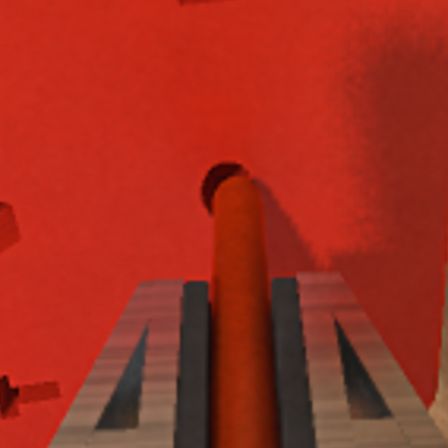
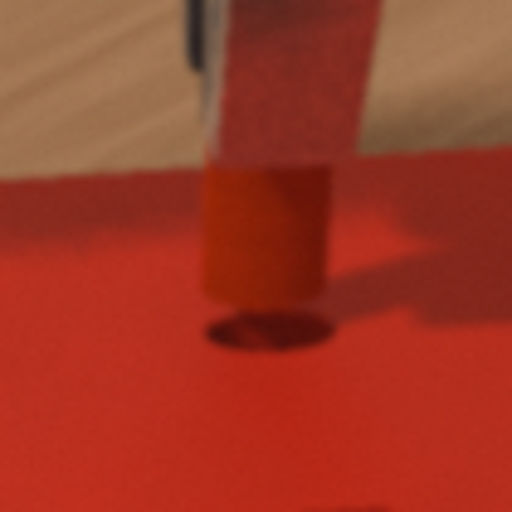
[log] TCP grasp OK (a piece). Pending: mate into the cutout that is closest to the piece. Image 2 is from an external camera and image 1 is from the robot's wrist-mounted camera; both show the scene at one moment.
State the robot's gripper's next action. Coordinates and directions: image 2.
Tilt the piece's back end 5° away from the camera, pivoting on its leading end. Twist it 2° counterclockwise, as seen from its back end. Move the piece 1 mm right and 1 mm toward the camera. Then slide it straight in.
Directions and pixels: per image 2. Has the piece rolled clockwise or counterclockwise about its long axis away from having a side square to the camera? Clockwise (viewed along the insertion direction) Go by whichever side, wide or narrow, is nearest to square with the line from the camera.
Counterclockwise
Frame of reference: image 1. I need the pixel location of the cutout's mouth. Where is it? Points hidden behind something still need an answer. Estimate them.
(228, 193)
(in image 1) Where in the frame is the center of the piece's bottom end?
(238, 206)
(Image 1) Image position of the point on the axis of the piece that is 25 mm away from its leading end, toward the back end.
(244, 415)
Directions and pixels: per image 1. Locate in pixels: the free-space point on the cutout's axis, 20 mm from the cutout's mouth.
(250, 338)
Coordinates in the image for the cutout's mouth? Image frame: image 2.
(271, 329)
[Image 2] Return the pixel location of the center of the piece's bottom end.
(263, 287)
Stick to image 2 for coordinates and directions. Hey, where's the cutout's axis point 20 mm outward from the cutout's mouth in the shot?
(278, 54)
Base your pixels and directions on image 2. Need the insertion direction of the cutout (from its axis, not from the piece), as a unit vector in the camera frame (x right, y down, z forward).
[0.02, 0.86, 0.50]
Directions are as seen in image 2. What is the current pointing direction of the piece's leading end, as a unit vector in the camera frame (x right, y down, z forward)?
[0.01, 0.81, 0.58]
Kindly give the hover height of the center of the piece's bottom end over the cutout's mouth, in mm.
3 mm
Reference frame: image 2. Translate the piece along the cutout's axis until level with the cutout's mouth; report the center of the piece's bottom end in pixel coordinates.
(262, 324)
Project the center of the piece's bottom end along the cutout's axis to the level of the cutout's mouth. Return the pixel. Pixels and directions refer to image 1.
(235, 189)
